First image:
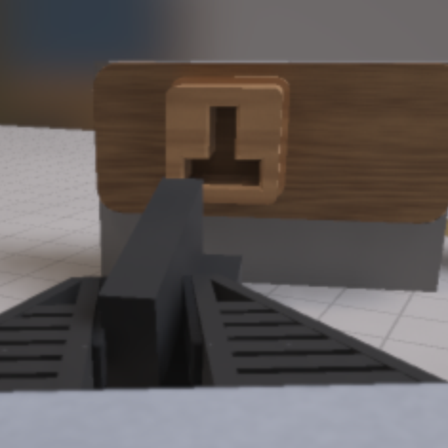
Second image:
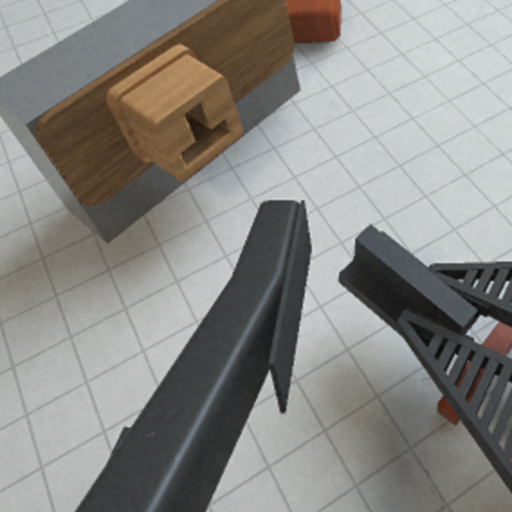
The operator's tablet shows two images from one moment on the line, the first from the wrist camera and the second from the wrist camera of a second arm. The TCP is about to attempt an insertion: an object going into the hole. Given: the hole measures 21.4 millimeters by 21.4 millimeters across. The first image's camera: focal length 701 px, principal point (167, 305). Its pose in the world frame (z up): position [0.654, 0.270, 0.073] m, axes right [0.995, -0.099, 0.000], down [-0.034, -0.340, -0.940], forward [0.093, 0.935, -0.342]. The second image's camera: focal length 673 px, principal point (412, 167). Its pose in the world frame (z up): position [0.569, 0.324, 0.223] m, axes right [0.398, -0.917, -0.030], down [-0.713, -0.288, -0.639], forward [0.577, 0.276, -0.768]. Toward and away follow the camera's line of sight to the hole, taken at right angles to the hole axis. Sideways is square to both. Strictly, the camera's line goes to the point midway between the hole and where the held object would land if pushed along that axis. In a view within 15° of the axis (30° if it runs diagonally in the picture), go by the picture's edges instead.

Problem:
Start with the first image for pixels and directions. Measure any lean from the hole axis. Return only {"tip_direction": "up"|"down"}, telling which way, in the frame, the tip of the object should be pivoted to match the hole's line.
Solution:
{"tip_direction": "down"}

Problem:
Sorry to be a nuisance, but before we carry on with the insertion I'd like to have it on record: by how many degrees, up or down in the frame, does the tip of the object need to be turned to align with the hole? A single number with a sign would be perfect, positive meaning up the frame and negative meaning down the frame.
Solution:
-10°

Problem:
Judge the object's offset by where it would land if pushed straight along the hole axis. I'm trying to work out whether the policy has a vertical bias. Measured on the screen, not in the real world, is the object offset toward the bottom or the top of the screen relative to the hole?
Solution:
Bottom

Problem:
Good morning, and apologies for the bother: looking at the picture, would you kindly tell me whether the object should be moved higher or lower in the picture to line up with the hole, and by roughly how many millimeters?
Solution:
Higher, by 6.1 mm

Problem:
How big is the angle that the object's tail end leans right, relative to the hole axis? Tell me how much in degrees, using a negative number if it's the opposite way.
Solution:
-1

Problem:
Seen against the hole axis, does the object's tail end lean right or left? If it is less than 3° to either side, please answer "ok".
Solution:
ok
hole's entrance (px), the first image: (222, 146)
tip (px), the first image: (183, 234)
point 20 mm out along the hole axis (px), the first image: (214, 157)
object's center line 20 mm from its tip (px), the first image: (163, 287)
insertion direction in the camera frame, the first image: [0.16, -0.34, 0.93]
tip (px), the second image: (361, 246)
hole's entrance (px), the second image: (202, 130)
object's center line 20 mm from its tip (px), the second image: (408, 285)
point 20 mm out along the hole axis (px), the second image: (240, 155)
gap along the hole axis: 75.3 mm
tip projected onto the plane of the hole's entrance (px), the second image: (207, 141)
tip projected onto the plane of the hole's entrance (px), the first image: (221, 169)

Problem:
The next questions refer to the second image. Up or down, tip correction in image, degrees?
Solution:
Down 5°
